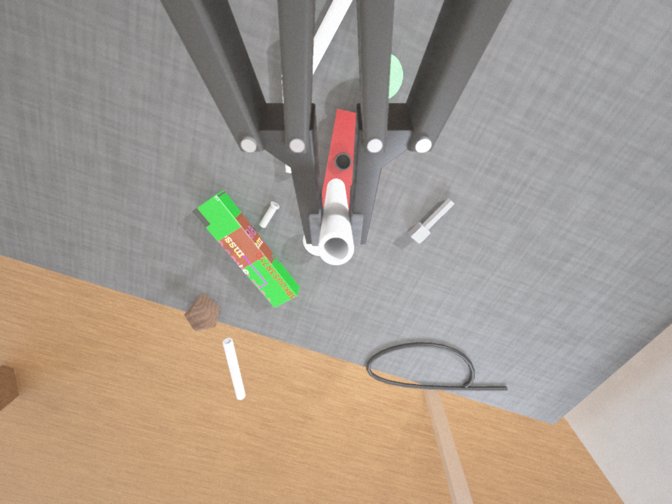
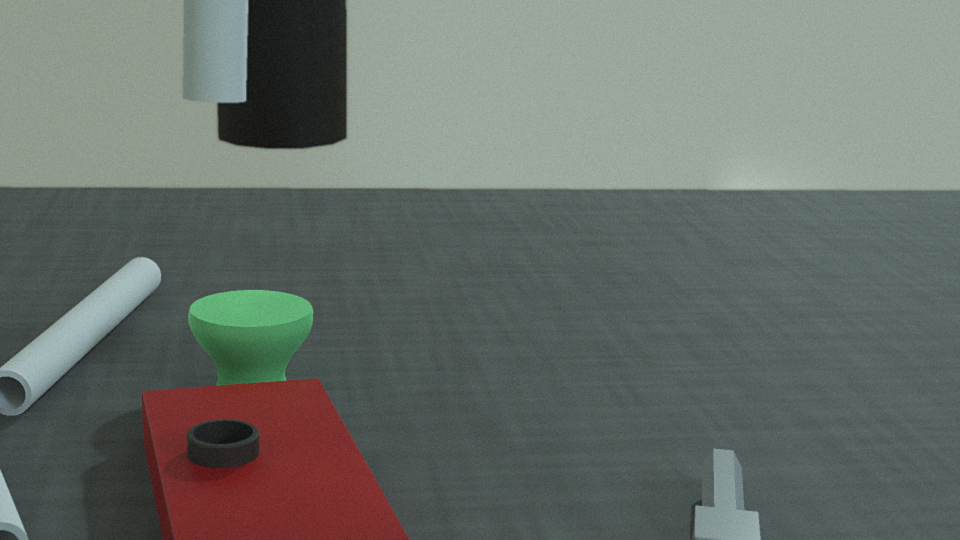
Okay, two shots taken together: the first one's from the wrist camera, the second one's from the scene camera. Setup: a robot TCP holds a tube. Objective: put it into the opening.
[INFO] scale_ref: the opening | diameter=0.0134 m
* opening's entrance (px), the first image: x=343, y=161
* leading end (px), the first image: x=335, y=187
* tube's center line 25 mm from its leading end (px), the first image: x=335, y=195
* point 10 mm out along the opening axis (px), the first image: x=342, y=163
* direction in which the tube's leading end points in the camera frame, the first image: [0.00, -0.40, 0.92]
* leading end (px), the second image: x=214, y=99
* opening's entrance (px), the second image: x=223, y=432
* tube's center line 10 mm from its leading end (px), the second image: x=215, y=50
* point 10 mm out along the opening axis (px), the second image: x=222, y=390
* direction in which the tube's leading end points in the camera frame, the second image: [-0.06, 0.97, 0.22]
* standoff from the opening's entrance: 77 mm
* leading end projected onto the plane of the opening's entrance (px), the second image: x=219, y=444
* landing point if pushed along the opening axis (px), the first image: x=339, y=168
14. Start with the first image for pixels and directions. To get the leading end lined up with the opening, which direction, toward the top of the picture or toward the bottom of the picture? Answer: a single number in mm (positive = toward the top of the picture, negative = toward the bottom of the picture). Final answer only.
6
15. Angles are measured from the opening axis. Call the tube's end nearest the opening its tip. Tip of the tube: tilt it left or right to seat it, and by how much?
Right by 3°
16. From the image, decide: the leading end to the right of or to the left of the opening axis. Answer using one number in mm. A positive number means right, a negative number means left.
-3
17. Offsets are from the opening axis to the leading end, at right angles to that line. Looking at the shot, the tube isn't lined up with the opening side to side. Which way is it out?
Left
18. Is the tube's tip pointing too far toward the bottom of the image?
Yes
